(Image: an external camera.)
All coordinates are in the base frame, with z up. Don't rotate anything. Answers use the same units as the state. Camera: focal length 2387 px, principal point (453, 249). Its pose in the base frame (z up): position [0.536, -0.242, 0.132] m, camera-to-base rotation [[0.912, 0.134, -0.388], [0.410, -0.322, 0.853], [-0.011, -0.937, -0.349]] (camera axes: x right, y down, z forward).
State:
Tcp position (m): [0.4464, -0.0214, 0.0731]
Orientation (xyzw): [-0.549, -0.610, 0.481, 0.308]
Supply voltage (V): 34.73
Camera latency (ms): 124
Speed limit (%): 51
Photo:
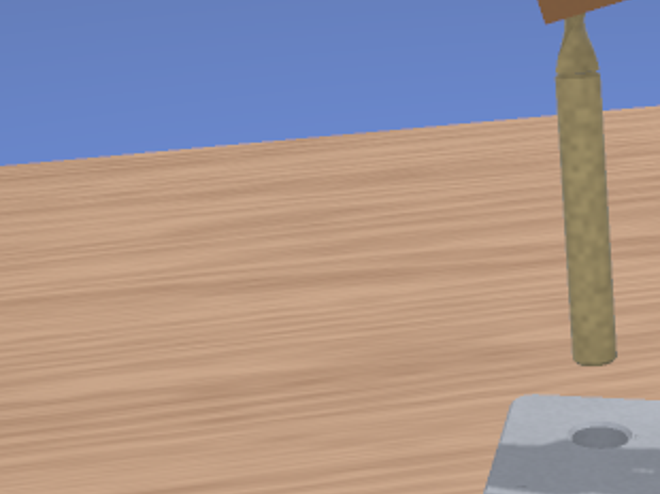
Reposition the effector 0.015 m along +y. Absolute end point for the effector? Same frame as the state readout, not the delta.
[0.4464, -0.0064, 0.0731]
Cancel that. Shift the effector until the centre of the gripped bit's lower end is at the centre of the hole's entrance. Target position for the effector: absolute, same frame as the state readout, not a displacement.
[0.4469, -0.0210, 0.0647]
